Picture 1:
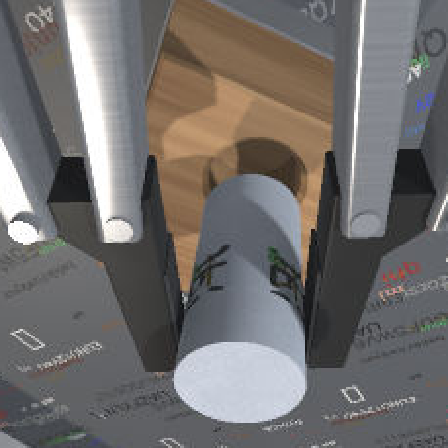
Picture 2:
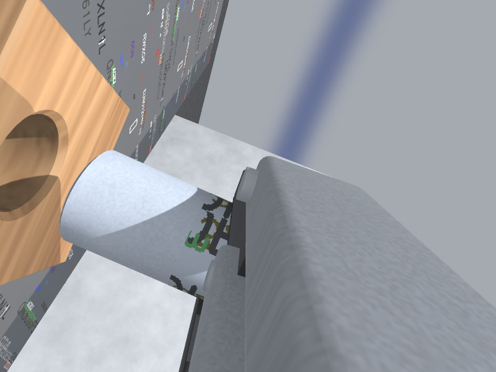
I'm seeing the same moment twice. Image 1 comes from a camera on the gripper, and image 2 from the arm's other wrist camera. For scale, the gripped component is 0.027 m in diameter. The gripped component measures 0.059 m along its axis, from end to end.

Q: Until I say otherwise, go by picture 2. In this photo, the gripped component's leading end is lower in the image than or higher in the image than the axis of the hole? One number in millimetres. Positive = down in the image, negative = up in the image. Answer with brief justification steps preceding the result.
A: Tip at (90, 193), hole at (33, 165)
Gap along the axis ≈ 17.2 mm
Pushed straight in, it lands at (27, 170)
Its miss has a component of 6.8 px down in the image
Scale that way ≈ 3.78 px/mm
Offset = 6.8 / 3.78 = 1.8 mm
Answer: 1.8

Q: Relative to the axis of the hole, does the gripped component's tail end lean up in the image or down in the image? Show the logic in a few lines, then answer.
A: Tip at (90, 193)
30 mm back along its center line: (191, 238)
If it were straight, that would be at (194, 232)
The difference has a component of 6.6 px down in the image
At about 3.67 px/mm, that's 6.6 / 3.67 = 1.8 mm
Its tail end leans asin(1.8 / 30) = 3° that way, so its tip points up in the image
Answer: down

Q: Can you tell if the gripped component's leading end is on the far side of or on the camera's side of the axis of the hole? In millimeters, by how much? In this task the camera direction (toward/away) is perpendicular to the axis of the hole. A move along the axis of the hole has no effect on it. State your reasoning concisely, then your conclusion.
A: Picture 2: tip at (90, 193), hole at (33, 165)
Picture 1: tip at (251, 215), hole at (255, 185)
Let g be the gap along the axis, d the offset away from picture 2's camera, and s the offset downward in picture 2
s ≈ 1.8 mm
In picture 2 it looks 14.6 mm out along the axis: 0.89 g + 0.46 d = 14.6
In picture 1 it looks -0.9 mm across the axis (right is positive): -0.49 d - 0.87 s = -0.9
Solving: g = 17.1 mm, d = -1.4 mm
Answer: 1.4 mm to the camera's side

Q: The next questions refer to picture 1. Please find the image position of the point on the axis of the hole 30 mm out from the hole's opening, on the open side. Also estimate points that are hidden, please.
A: (255, 251)

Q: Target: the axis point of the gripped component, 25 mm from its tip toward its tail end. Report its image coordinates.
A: (247, 274)

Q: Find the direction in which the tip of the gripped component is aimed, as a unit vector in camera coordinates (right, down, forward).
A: [0.06, -0.73, 0.68]

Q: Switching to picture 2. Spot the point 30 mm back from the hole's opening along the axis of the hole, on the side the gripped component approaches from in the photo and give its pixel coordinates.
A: (138, 204)

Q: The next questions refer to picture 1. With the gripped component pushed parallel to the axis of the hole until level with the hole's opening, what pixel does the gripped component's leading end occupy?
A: (252, 179)

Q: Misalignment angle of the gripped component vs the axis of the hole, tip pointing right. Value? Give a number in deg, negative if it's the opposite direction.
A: 2

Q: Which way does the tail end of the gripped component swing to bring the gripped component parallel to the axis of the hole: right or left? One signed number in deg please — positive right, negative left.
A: 2

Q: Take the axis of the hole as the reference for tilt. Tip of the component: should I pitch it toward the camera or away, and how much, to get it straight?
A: Toward, 3°
